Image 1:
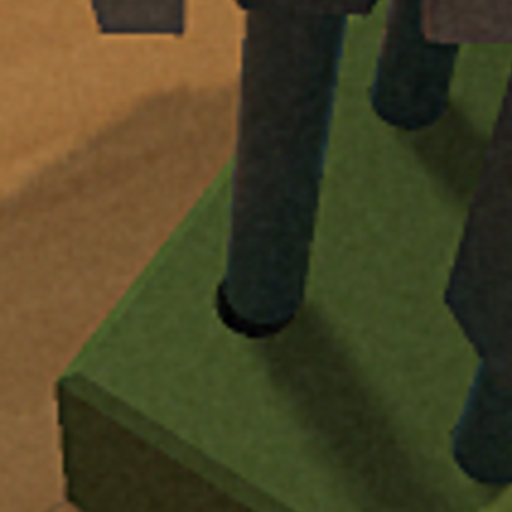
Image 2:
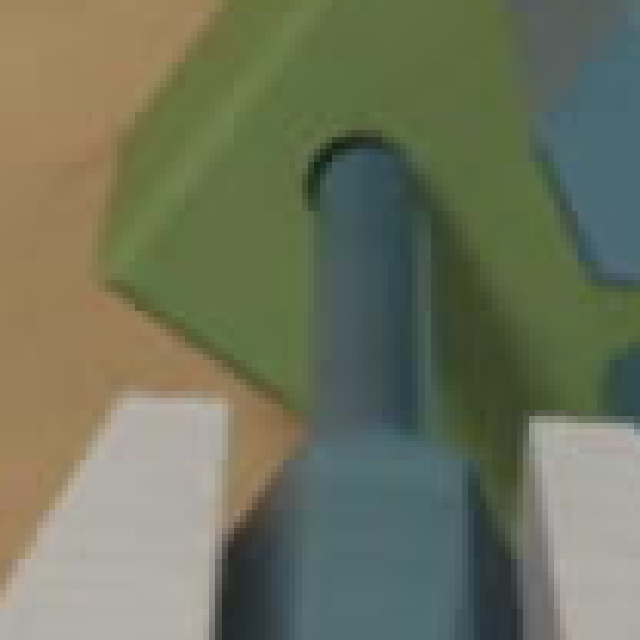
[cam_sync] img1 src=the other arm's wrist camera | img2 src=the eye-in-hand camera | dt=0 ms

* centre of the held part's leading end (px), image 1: (264, 287)
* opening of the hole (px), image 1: (256, 301)
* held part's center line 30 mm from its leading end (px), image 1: (291, 58)
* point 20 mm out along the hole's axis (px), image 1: (272, 156)
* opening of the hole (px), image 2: (361, 187)
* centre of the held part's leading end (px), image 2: (371, 196)
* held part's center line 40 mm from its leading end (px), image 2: (370, 537)
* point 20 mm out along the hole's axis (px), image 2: (362, 325)
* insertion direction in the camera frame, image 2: [0.05, -0.33, 0.94]
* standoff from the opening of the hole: 0.002 m
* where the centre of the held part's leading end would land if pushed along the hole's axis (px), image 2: (371, 184)
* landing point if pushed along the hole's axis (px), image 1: (263, 299)

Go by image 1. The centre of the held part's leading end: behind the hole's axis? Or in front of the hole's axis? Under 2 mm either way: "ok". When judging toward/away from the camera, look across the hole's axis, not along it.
ok
